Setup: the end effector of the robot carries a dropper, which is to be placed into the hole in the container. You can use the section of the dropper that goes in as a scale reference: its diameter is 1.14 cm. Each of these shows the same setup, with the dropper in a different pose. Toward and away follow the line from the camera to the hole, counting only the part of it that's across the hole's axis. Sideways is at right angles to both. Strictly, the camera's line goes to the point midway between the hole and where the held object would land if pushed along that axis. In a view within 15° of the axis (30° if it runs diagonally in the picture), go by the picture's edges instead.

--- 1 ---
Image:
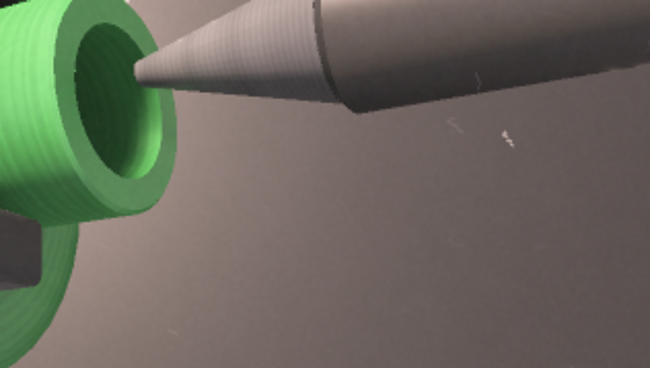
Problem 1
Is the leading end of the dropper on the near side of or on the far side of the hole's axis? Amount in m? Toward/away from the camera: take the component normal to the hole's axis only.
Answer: far side, 0.004 m
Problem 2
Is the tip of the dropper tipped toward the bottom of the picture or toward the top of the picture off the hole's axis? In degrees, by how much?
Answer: up, 1°
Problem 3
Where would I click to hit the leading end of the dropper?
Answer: (140, 74)
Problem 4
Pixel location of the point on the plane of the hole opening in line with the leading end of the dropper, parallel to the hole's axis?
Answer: (136, 75)

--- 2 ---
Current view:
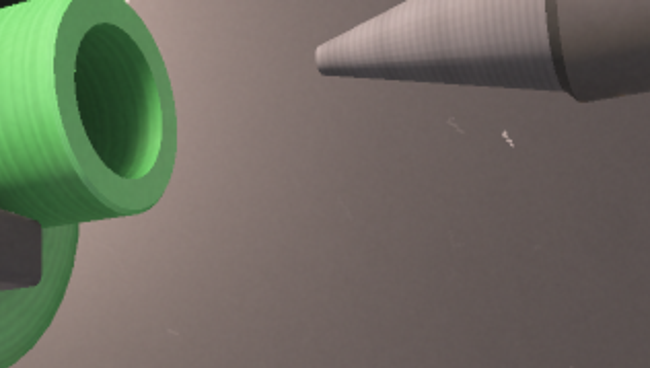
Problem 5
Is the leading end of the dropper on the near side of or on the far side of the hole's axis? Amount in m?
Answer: 0.000 m
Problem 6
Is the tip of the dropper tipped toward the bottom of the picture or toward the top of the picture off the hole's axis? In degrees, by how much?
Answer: 0°
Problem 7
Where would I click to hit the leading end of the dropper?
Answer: (321, 60)
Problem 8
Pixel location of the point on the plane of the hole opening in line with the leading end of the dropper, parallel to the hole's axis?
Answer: (120, 102)

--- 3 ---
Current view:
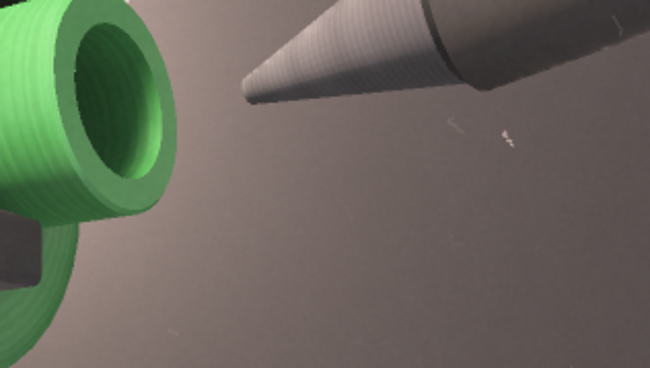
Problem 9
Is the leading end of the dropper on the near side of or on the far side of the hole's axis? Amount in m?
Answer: far side, 0.001 m
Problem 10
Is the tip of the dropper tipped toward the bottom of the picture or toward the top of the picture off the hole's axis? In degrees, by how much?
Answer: down, 9°
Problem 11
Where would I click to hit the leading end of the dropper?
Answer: (249, 91)
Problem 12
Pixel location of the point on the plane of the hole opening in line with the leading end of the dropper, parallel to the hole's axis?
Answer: (129, 115)

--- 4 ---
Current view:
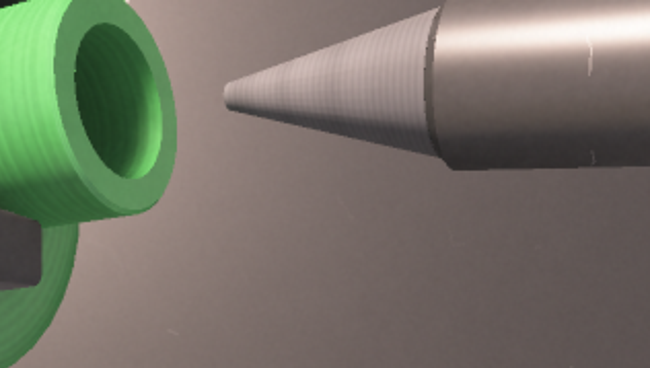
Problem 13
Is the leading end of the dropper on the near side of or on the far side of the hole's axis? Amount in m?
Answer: far side, 0.001 m
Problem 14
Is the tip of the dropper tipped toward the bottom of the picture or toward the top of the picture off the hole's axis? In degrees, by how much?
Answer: up, 7°
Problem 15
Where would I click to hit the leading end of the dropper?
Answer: (229, 96)
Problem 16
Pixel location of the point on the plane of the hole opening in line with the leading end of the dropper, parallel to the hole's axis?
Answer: (128, 116)

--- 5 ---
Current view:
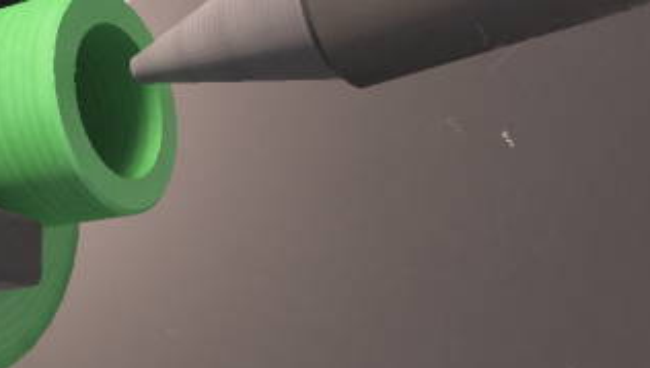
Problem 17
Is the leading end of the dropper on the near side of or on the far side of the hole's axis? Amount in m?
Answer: near side, 0.002 m
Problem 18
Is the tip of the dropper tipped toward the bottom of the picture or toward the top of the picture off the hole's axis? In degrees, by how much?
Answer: down, 5°
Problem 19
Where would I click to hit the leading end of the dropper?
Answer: (138, 70)
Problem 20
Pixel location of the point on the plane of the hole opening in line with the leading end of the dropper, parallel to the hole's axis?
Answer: (104, 78)

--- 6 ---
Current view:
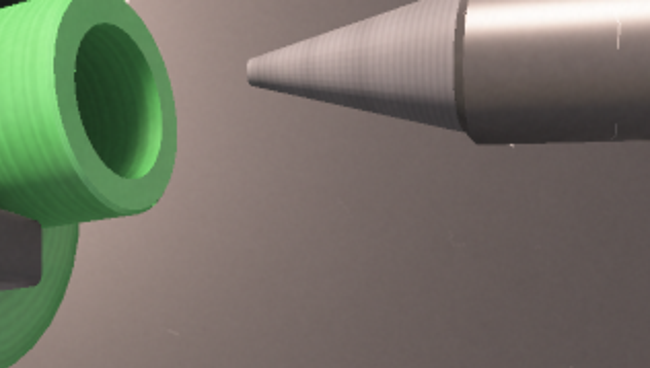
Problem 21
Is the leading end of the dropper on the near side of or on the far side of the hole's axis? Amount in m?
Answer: far side, 0.004 m
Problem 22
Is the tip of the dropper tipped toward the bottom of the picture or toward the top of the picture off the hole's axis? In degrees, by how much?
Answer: up, 7°
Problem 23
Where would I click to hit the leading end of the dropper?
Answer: (251, 72)
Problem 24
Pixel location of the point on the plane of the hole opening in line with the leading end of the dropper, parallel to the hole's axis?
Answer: (144, 95)

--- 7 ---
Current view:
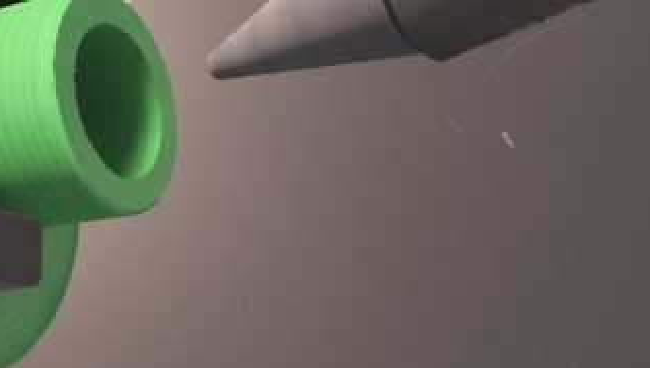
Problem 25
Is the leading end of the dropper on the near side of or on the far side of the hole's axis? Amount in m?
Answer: far side, 0.002 m
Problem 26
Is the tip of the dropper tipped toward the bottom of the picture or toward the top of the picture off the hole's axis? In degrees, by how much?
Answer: down, 10°
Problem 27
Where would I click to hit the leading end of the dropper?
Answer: (215, 67)
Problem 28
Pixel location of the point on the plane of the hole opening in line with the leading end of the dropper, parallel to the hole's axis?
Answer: (130, 85)

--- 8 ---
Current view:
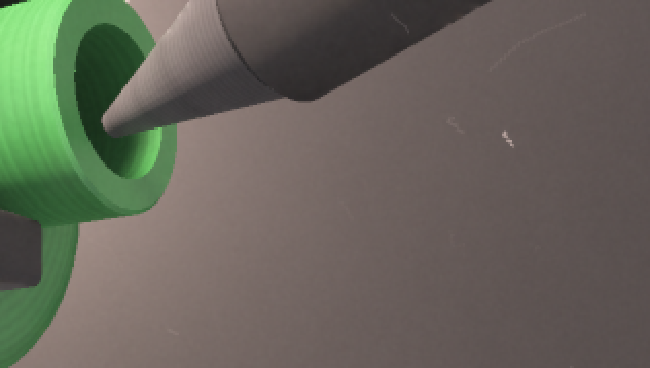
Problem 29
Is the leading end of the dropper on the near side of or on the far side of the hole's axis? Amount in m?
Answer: near side, 0.003 m
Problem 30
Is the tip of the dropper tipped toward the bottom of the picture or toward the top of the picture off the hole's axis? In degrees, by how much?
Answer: down, 15°
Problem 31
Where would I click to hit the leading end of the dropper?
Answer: (112, 125)
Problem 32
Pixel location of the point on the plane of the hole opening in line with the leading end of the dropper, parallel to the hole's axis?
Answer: (107, 126)
